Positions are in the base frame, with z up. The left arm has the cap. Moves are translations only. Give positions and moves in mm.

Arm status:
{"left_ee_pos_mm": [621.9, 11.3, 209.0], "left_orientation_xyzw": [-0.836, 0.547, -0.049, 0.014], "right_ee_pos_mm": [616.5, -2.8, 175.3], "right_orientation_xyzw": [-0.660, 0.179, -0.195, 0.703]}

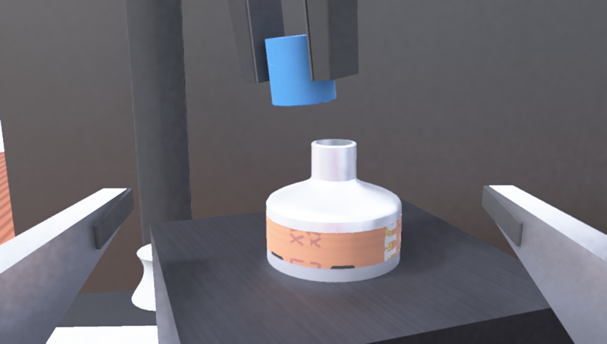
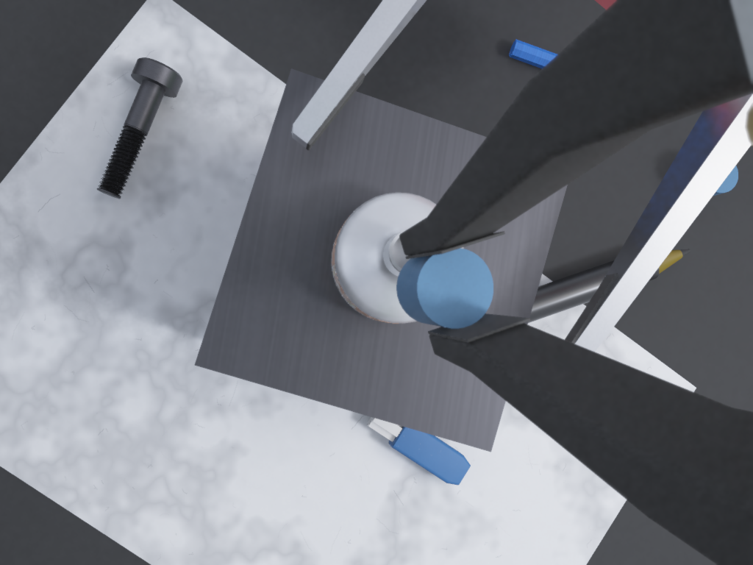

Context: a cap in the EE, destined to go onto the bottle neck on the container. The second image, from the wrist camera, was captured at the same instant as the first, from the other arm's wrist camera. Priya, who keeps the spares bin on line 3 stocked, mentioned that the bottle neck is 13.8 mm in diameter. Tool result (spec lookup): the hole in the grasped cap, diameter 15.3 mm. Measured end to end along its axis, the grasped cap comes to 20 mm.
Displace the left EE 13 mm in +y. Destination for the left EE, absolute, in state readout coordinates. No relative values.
[621.9, 24.3, 209.0]

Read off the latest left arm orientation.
[-0.836, 0.547, -0.049, 0.014]
